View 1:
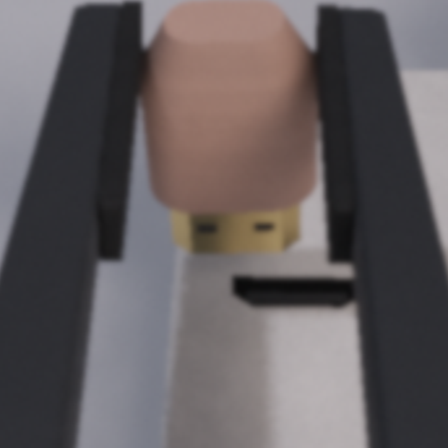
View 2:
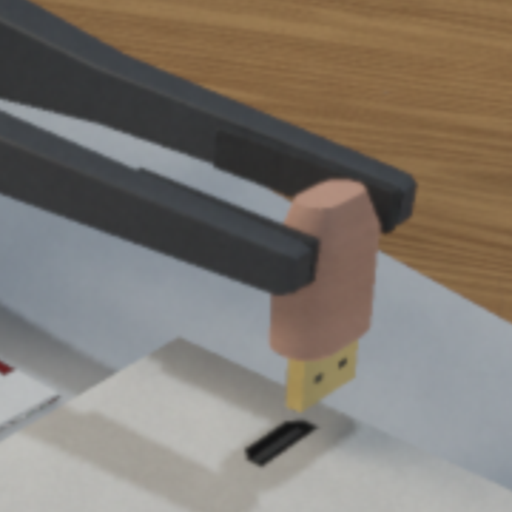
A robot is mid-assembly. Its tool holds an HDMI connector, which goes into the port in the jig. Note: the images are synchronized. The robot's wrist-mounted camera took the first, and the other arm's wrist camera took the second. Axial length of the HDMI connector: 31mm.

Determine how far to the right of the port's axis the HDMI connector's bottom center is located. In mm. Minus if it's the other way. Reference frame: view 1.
-6.7
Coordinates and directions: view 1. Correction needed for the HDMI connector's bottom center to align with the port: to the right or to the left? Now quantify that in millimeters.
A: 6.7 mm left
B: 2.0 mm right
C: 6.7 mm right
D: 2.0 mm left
C
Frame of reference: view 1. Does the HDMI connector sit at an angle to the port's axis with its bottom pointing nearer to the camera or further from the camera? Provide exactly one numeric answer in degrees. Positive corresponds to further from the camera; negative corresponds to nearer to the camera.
5.3
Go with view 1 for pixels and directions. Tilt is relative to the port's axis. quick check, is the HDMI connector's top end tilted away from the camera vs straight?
no
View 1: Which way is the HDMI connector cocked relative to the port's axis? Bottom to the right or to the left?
Right
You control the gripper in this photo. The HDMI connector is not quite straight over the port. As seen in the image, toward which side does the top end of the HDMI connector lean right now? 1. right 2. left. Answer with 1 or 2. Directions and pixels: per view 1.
2
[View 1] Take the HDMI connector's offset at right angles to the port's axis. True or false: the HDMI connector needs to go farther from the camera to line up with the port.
False
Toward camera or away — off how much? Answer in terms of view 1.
1.3 mm away from the camera.
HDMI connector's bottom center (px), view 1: (237, 239)
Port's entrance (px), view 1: (297, 292)
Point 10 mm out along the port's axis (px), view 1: (299, 223)
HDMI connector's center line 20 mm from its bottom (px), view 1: (229, 103)
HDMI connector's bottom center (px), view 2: (316, 391)
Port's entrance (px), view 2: (278, 440)
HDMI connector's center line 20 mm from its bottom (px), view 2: (324, 267)
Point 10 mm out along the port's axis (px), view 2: (284, 385)
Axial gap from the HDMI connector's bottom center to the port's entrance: 6.3 mm
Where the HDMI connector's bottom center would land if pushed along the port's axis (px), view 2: (311, 426)
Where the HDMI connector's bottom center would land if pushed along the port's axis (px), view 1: (237, 282)
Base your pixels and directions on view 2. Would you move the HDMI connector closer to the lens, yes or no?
Yes
